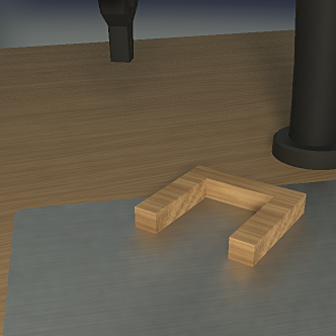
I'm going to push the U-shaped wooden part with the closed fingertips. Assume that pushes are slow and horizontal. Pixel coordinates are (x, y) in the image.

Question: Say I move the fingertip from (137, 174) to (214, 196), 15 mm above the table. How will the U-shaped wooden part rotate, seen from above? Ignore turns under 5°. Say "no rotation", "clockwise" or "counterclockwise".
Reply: no rotation
